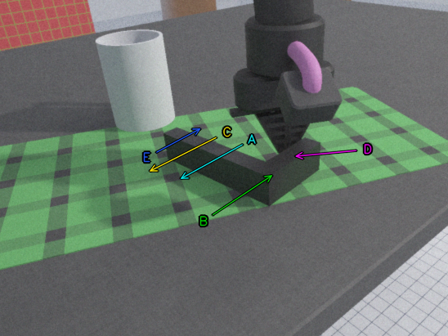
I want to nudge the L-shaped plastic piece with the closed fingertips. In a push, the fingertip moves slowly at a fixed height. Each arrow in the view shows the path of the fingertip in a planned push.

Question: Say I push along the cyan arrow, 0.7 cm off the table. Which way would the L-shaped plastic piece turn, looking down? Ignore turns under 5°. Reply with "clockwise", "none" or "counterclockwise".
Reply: counterclockwise
